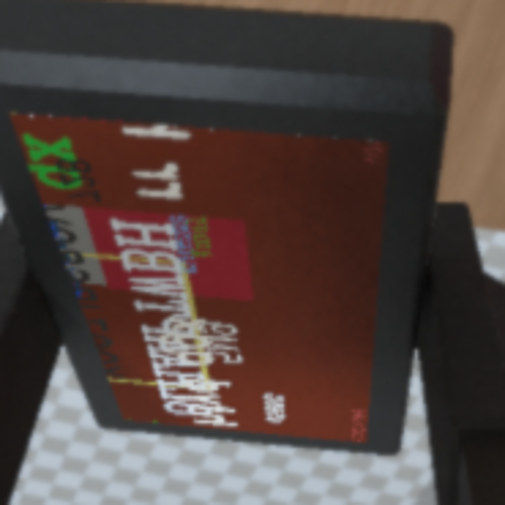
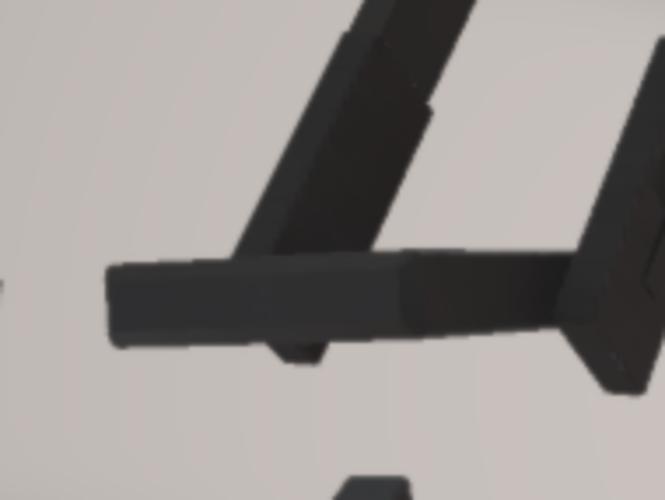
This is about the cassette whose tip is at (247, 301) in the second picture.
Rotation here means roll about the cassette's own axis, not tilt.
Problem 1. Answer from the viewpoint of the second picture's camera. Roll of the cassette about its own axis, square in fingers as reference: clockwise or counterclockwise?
Counterclockwise
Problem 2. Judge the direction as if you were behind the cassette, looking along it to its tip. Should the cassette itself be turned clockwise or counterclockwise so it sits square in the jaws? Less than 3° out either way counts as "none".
Counterclockwise
